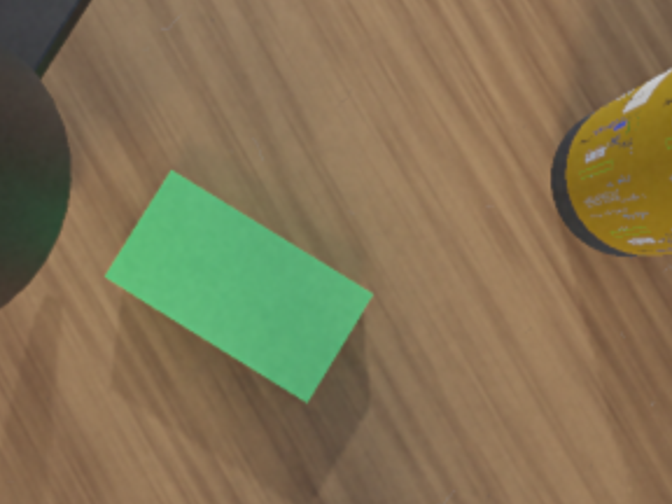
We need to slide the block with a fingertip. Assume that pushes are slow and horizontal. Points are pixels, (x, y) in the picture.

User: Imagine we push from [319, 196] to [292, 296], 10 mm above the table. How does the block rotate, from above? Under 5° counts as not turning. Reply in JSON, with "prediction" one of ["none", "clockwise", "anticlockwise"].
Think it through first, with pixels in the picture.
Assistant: In the picture, it goes mostly down.
The center of mass is at [240, 285].
The push's line passes right of the center of mass.
Pushing down, right of the center of mass, turns it clockwise.
Answer: {"prediction": "clockwise"}
